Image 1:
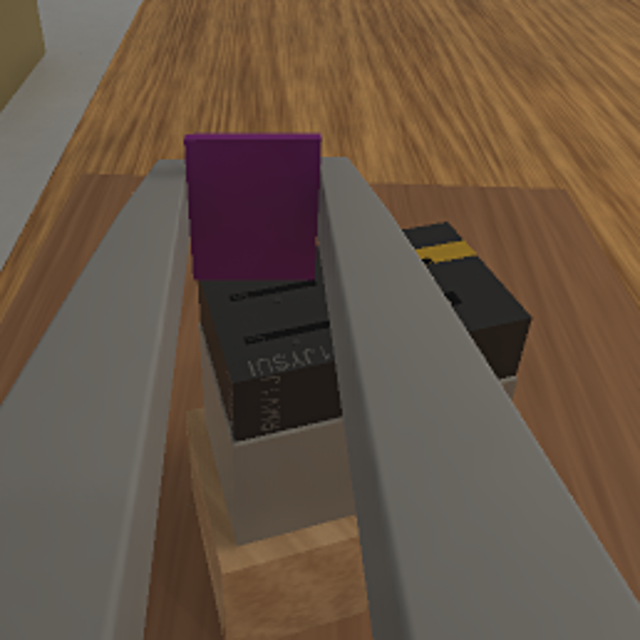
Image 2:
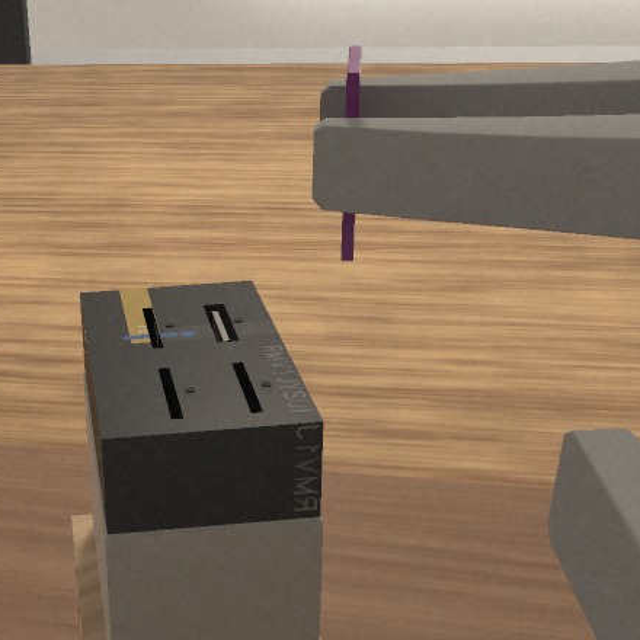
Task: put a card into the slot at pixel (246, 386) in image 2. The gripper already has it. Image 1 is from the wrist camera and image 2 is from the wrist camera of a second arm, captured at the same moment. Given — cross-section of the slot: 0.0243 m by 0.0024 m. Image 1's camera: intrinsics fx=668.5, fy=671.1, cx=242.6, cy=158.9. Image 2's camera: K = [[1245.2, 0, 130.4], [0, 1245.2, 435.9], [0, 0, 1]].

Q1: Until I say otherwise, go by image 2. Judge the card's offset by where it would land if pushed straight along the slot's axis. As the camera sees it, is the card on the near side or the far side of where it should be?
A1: the near side
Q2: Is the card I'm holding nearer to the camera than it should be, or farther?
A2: It's nearer than it should be.
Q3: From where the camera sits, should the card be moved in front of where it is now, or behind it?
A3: behind
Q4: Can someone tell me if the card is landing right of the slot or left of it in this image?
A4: It's landing right of it.
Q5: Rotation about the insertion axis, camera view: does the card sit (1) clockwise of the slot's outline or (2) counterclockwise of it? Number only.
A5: 1
